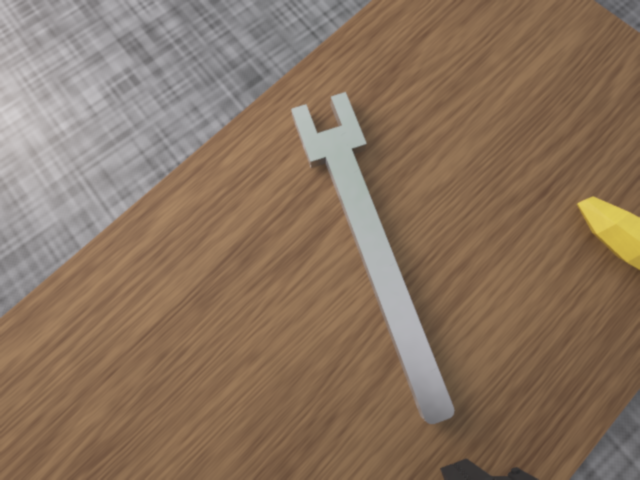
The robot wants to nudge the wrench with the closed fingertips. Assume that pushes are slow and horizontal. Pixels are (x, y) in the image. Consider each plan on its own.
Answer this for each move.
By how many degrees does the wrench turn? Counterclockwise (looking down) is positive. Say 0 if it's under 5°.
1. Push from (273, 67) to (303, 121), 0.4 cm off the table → 0
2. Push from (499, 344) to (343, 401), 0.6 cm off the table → -27
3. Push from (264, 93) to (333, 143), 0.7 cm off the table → -9
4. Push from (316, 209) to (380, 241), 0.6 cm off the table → 0
